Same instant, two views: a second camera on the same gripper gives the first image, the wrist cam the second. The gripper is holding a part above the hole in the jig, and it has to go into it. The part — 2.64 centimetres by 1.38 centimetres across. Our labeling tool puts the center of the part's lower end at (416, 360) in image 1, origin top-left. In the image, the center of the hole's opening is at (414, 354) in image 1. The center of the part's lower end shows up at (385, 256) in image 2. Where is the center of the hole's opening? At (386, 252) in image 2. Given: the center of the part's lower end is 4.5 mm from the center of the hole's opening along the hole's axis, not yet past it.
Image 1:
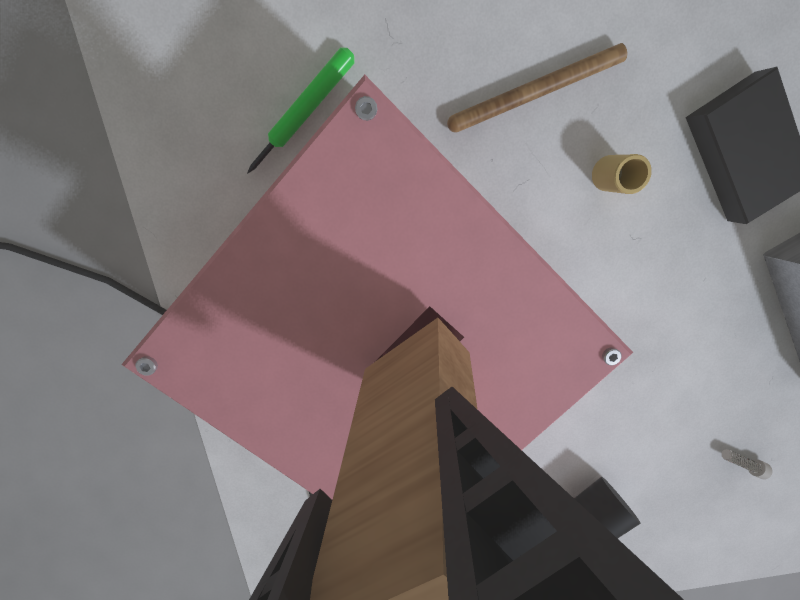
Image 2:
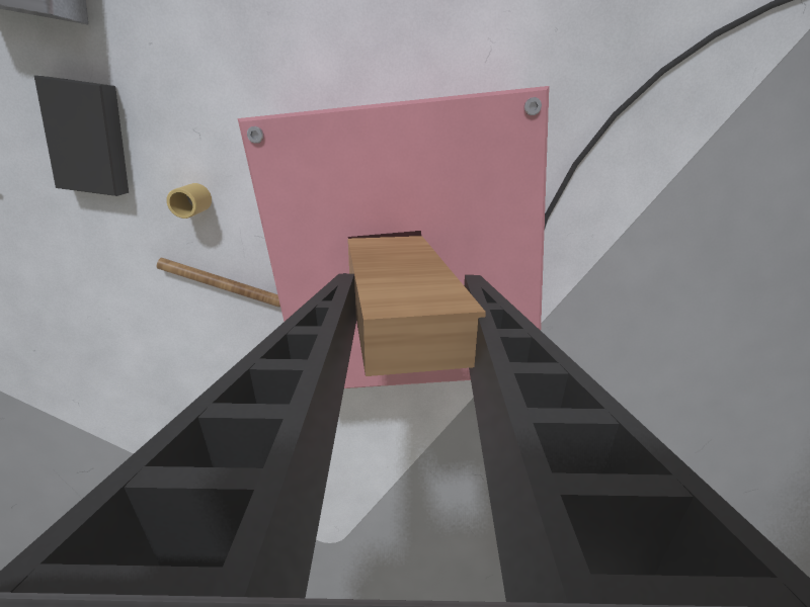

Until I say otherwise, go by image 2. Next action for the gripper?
Swing the part's rear end 11° left and 3° to the far side, pivoting on its leading end. Twist it 6° counterclockwise, as seen from its rear end. Then push it straight in.

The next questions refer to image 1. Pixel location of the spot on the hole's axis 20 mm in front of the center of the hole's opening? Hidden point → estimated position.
(422, 388)

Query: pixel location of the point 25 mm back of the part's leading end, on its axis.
(412, 422)

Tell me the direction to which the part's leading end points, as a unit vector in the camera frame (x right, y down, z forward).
[0.07, -0.43, 0.90]

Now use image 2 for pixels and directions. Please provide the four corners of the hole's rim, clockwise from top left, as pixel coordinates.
(347, 236), (421, 230), (424, 267), (353, 273)

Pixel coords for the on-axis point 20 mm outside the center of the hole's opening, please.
(382, 270)

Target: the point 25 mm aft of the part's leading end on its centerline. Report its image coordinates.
(396, 279)

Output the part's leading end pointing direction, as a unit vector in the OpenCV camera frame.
[-0.17, -0.38, 0.91]

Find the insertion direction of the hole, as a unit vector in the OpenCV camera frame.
[0.02, -0.40, 0.92]

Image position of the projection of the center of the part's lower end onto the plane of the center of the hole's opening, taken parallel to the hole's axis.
(386, 252)

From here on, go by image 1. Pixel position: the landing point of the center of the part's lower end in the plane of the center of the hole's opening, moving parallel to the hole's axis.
(414, 353)
